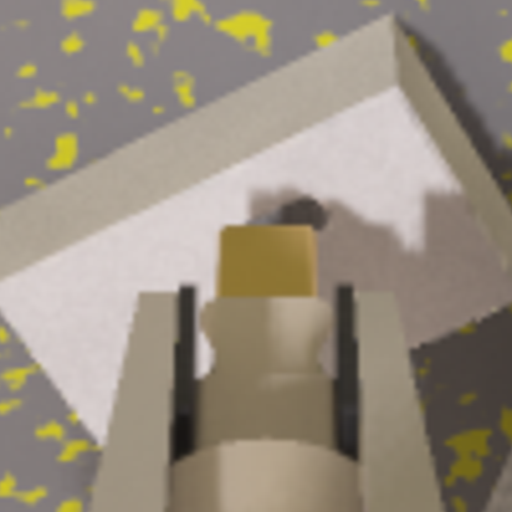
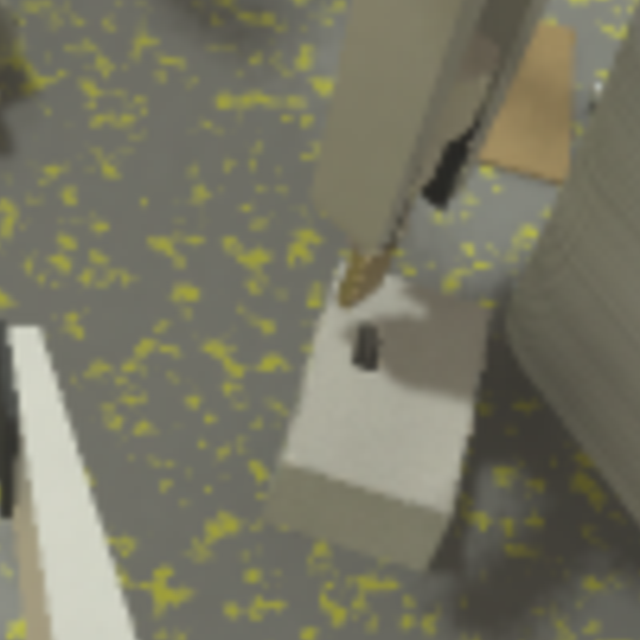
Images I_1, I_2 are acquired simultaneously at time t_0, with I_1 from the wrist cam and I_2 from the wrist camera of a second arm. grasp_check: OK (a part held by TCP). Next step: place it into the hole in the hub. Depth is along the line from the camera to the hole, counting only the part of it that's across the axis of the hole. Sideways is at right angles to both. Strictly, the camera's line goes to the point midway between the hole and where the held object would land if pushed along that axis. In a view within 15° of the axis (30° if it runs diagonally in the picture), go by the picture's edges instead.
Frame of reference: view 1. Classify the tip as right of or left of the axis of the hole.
left
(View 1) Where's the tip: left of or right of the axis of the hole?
left
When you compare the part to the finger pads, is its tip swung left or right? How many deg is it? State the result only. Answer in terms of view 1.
0°
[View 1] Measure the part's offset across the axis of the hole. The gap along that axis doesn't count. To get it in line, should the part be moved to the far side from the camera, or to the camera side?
To the far side from the camera, 4 mm.
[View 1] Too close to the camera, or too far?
Too close.
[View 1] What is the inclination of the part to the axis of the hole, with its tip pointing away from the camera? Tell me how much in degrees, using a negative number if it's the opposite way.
0
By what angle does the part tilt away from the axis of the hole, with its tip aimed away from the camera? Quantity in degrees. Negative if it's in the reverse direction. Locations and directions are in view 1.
0
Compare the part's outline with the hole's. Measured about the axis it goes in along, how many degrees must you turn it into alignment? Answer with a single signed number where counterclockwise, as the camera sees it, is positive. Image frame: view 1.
+30 degrees
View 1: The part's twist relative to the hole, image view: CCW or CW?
CW
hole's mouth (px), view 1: (277, 232)
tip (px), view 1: (266, 239)
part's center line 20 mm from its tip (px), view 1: (266, 376)
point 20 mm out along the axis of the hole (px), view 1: (278, 361)
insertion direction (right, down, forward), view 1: [0.00, -0.46, 0.89]
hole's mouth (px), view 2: (369, 345)
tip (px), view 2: (357, 294)
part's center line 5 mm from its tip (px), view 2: (366, 270)
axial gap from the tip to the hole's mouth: 0.008 m
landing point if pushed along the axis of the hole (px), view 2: (344, 330)
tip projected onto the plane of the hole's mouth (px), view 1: (266, 191)
